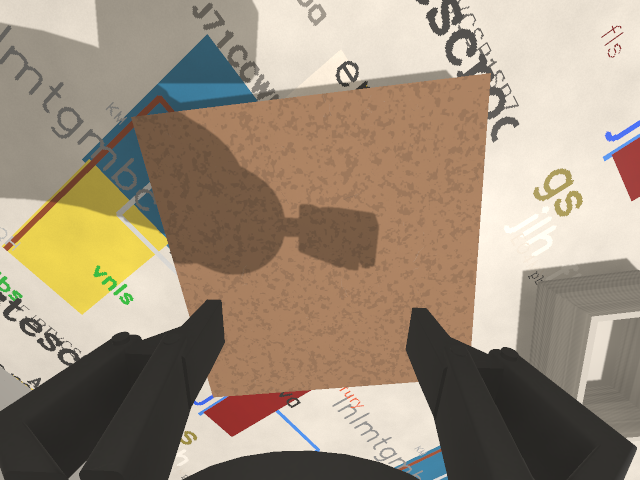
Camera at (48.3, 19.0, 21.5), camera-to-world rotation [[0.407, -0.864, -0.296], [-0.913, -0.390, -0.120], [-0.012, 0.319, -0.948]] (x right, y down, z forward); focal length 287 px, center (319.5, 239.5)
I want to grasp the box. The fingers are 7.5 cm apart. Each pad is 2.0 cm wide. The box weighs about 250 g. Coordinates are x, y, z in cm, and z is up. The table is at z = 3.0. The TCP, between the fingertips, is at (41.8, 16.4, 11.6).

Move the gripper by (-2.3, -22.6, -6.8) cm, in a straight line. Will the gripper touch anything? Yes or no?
Yes

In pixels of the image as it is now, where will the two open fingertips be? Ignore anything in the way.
(532, 399) and (632, 403)
